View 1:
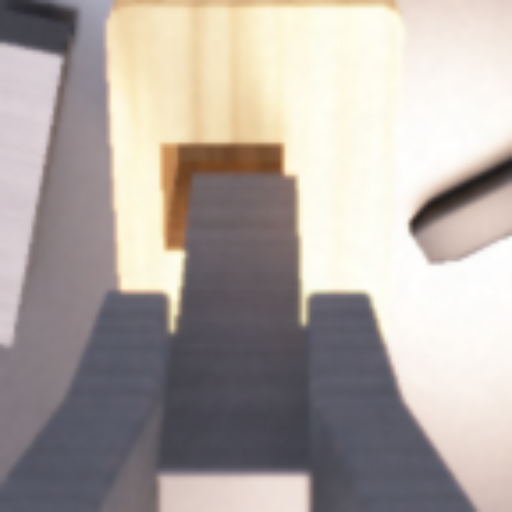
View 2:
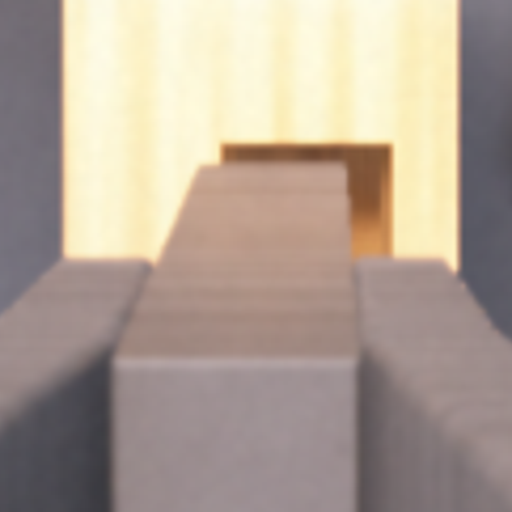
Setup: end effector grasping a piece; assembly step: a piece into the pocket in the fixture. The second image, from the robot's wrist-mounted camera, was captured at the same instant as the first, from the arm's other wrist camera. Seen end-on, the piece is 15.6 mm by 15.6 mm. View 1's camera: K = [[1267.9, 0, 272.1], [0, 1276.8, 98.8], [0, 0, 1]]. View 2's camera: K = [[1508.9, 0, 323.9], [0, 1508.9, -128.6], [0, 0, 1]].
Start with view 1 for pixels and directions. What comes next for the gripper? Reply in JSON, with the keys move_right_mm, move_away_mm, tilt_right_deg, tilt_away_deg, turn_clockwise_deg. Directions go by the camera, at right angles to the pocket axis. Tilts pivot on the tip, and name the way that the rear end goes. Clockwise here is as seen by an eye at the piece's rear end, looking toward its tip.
{"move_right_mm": -3.7, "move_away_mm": -0.1, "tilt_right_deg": 0, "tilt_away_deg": 0, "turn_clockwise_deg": 0}
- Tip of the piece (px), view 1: (246, 218)
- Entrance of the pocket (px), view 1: (222, 199)
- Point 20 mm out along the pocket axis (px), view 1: (216, 269)
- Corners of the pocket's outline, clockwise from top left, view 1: (159, 143), (285, 143), (284, 253), (163, 252)
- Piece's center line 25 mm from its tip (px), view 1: (242, 314)
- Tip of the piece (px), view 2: (271, 236)
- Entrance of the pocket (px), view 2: (306, 228)
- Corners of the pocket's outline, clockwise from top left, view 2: (220, 141), (393, 141), (393, 315), (219, 314)
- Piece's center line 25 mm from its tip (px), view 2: (261, 304)
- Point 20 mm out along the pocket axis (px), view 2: (305, 277)
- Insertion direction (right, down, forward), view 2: [-0.01, 0.00, 1.00]
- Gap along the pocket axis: 0.005 m
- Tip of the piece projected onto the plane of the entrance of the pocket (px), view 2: (273, 225)
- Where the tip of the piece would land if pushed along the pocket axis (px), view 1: (247, 201)
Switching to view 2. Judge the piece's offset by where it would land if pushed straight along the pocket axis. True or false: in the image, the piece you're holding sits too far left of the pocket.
True
